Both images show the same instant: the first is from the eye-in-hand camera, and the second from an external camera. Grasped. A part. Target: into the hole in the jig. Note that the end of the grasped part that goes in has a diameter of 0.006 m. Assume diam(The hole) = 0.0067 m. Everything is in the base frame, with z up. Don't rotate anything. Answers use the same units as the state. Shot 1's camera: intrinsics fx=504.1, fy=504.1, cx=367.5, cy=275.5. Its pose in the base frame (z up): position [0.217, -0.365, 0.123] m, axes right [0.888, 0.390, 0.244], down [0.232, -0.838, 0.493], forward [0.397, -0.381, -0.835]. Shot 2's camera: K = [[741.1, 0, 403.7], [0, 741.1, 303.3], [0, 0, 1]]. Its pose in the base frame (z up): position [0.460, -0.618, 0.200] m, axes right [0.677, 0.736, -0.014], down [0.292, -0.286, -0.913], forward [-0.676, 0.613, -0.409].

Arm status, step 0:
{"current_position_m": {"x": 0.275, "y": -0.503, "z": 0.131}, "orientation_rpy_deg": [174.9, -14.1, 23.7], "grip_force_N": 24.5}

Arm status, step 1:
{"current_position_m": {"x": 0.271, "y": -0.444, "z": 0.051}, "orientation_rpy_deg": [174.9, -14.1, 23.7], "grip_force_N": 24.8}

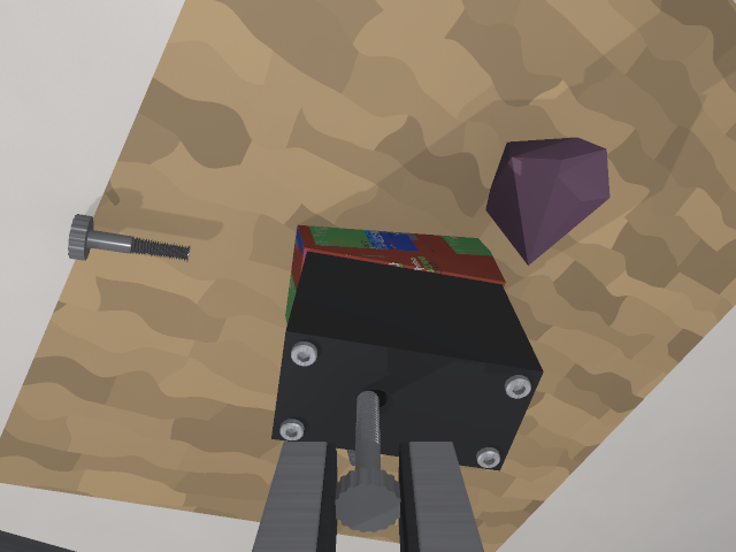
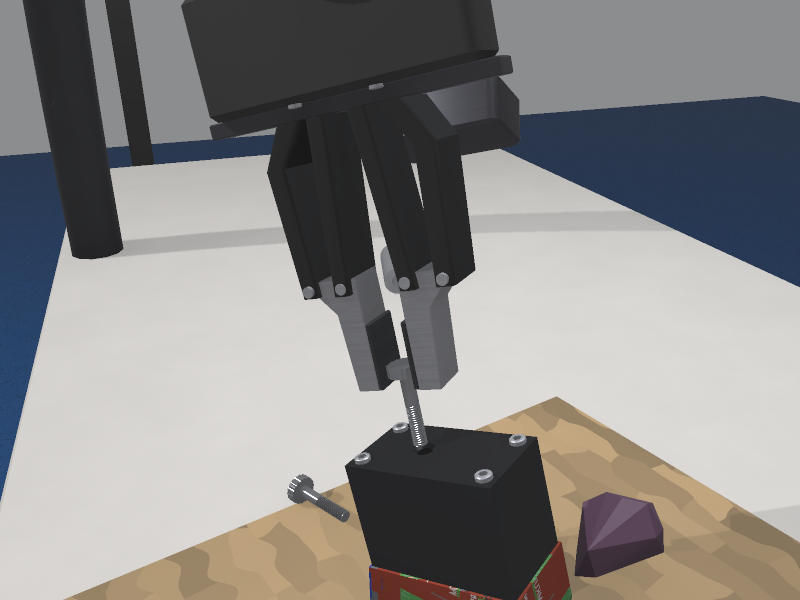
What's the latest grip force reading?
24.8 N
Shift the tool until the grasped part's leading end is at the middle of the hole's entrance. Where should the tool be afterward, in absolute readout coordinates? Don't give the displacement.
{"x": 0.274, "y": -0.445, "z": 0.050}
